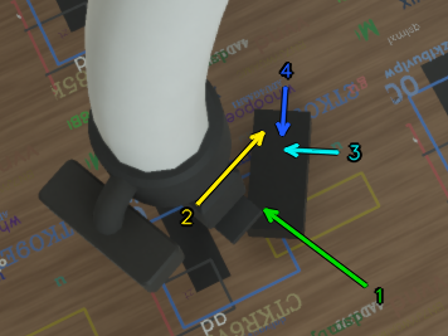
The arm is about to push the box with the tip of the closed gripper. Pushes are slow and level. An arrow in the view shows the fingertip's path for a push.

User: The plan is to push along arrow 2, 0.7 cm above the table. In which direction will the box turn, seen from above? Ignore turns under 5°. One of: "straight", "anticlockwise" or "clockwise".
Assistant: clockwise
